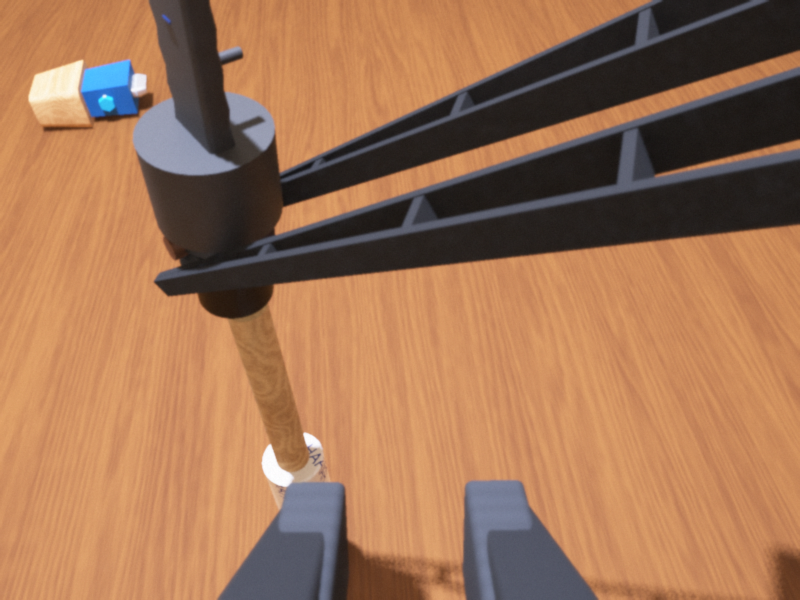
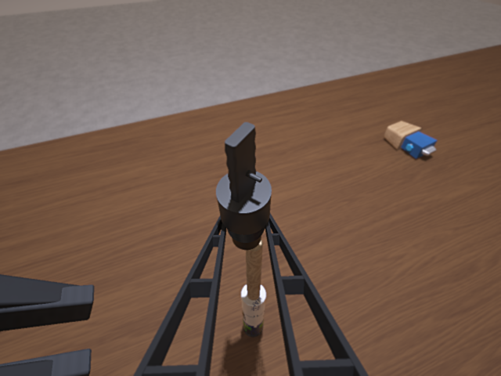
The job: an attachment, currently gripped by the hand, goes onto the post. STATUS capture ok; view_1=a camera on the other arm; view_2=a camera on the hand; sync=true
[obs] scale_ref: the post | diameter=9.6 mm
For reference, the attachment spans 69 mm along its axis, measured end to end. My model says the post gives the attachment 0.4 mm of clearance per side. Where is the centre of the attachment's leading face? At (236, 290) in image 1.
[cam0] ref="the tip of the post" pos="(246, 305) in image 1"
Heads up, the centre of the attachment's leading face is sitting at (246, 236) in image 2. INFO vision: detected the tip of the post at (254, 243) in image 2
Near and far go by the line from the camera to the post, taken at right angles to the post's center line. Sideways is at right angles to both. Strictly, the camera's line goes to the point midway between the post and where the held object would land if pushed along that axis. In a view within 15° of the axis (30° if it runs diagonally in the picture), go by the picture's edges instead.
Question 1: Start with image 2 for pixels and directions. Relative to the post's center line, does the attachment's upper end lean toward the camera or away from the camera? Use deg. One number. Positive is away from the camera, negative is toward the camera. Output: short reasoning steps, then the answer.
Leading end at (246, 236)
50 mm back along its center line: (242, 173)
If it were straight, that would be at (245, 163)
The difference has a component of 9.3 px toward the camera
At about 1.72 px/mm, that's 9.3 / 1.72 = 5.4 mm
Its upper end leans asin(5.4 / 50) = 6° that way, so its leading end points away from the camera
=> -6
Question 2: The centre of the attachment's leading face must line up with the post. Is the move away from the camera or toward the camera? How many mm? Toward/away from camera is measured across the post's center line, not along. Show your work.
Image 2: leading end at (246, 236), post at (254, 243)
Image 1: leading end at (236, 290), post at (246, 305)
Let g be the gap along the axis, d the offset away from image 2's camera, and s the offset to the right in image 2
s ≈ -4.0 mm
In image 2 it looks 3.4 mm out along the axis: 0.55 g + 0.84 d + 0.02 s = 3.4
In image 1 it looks -1.0 mm across the axis (right is positive): -0.78 d + 0.62 s = -1.0
Solving: g = 9.2 mm, d = -1.9 mm
=> away, 1.9 mm
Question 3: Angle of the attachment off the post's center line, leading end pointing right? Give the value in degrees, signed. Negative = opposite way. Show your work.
Leading end at (246, 236)
50 mm back along its center line: (242, 173)
If it were straight, that would be at (245, 163)
The difference has a component of 2.2 px left
At about 2.59 px/mm, that's 2.2 / 2.59 = 0.8 mm
Its upper end leans asin(0.8 / 50) = 1° that way, so its leading end points right
=> +1
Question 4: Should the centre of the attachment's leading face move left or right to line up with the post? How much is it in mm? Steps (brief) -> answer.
Leading end at (246, 236), post at (254, 243)
Gap along the axis ≈ 9.2 mm
Pushed straight on, it lands at (246, 246)
Its miss has a component of 7.3 px left
Scale that way ≈ 1.83 px/mm
Offset = 7.3 / 1.83 = 4.0 mm
=> right, 4.0 mm
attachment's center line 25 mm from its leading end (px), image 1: (218, 199)
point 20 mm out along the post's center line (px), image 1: (225, 237)
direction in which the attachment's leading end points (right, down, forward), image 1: [-0.05, 0.65, 0.76]
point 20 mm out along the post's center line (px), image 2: (254, 221)
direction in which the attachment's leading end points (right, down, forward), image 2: [0.02, 0.62, 0.78]
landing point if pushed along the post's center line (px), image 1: (245, 320)
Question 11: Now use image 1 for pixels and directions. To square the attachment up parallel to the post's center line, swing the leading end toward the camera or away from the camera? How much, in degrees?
toward, 5°
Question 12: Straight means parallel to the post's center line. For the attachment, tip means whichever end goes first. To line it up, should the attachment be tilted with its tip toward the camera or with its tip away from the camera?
Tilt it 5° with its tip toward the camera.
